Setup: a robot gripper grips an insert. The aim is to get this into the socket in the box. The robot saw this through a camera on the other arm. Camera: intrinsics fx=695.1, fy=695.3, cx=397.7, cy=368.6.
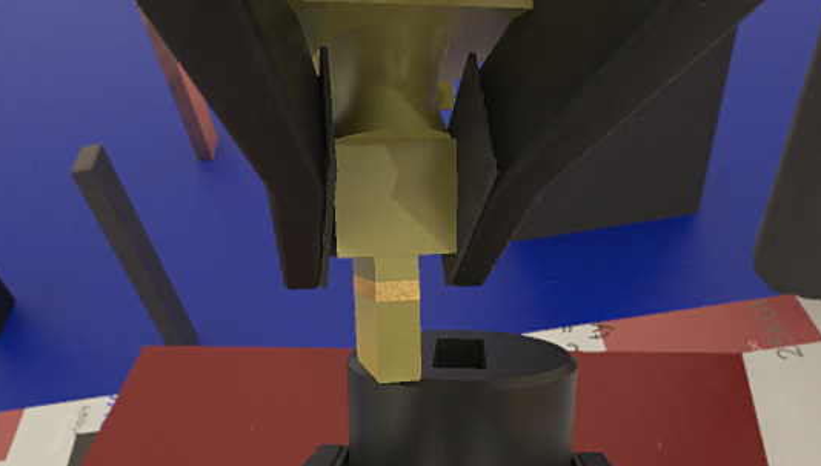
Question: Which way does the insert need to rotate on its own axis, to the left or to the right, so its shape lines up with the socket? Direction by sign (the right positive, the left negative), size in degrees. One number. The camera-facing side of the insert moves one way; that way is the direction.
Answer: -18
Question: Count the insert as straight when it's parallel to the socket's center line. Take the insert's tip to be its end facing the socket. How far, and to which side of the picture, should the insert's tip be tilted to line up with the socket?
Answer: 2° to the left
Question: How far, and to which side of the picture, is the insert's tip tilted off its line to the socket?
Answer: 2° to the right
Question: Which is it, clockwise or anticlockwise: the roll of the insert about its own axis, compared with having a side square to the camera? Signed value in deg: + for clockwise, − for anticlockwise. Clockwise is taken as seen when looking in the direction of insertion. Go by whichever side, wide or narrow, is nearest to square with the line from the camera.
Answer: -11
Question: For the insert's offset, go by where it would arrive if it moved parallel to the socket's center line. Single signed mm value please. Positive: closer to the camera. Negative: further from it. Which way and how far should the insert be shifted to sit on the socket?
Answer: -17
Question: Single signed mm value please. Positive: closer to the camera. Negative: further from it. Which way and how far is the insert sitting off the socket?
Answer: 17
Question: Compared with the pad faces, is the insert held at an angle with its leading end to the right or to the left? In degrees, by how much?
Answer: 2° right
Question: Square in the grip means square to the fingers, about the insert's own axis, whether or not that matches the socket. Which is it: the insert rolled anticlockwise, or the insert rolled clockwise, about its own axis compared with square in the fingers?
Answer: Anticlockwise
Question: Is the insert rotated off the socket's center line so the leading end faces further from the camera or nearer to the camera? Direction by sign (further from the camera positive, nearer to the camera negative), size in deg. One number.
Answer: -4
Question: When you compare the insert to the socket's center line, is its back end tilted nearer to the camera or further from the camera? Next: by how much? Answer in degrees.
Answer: 4° further
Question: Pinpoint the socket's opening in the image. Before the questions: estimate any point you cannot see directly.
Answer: [459, 352]
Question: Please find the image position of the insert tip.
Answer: [386, 369]
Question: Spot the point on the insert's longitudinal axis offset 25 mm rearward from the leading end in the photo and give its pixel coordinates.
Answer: [381, 224]
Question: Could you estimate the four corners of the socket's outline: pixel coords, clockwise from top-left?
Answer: [436, 338], [483, 339], [487, 368], [431, 367]
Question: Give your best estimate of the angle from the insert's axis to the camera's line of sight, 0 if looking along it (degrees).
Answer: 79
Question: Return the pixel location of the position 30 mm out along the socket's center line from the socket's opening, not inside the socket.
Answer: [462, 196]
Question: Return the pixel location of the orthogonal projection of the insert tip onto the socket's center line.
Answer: [459, 348]
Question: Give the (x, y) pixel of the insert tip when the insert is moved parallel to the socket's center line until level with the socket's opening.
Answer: [386, 374]
